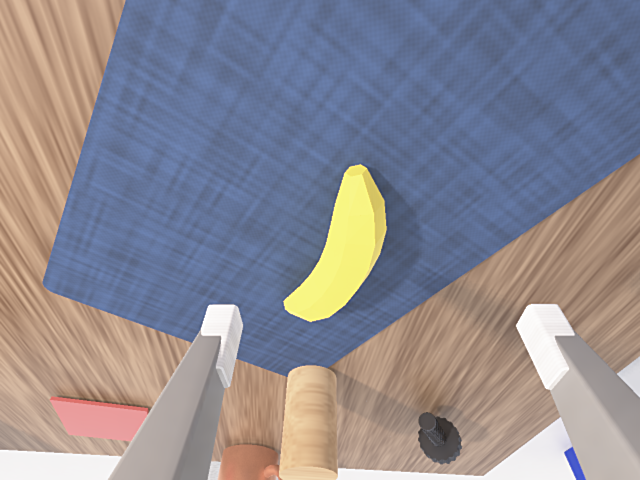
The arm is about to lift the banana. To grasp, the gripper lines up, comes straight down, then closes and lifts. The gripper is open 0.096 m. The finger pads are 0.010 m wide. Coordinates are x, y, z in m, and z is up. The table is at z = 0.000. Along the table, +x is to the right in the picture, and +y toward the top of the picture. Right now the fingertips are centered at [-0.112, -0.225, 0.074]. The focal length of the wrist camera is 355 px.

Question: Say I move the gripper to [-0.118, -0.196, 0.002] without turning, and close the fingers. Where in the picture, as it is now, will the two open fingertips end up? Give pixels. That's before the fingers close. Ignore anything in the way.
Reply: [248, 145] and [466, 142]

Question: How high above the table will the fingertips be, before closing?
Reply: 0.002 m

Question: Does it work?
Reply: No.

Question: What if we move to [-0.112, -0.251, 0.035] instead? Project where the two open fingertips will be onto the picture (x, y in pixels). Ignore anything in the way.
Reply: [264, 282] and [465, 281]

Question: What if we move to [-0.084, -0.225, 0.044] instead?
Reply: [322, 256] and [560, 254]

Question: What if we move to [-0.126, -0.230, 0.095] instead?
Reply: [187, 380] and [497, 382]
